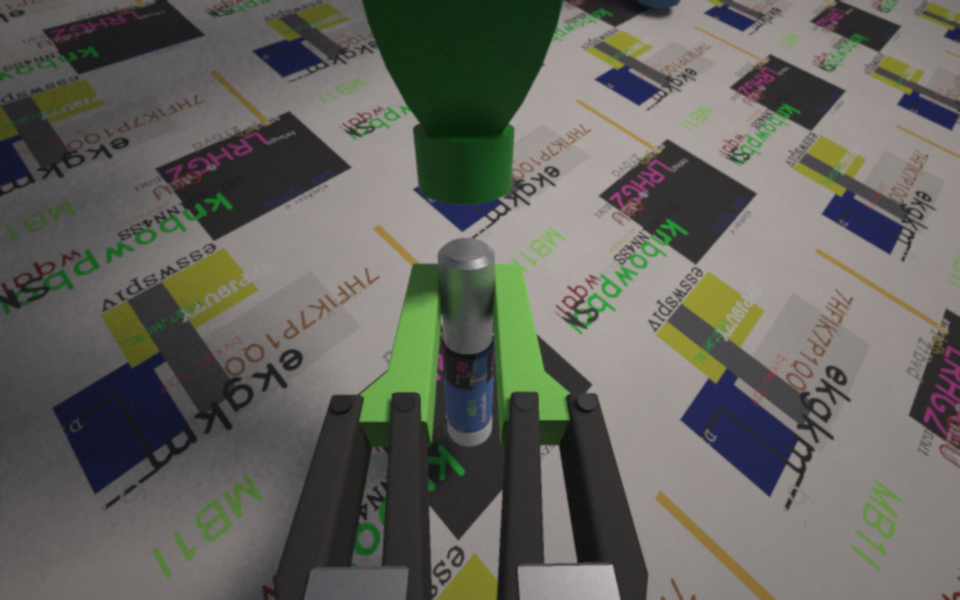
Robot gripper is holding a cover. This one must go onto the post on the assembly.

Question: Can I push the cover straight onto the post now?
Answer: Yes. It's lined up and straight, so guide it straight on.
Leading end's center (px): [465, 186]
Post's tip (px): [466, 248]
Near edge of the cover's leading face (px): [465, 205]
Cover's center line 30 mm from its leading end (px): [462, 58]
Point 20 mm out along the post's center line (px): [465, 186]
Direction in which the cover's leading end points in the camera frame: [-0.01, 0.79, 0.62]
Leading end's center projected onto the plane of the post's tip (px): [466, 248]
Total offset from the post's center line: 0.0 mm
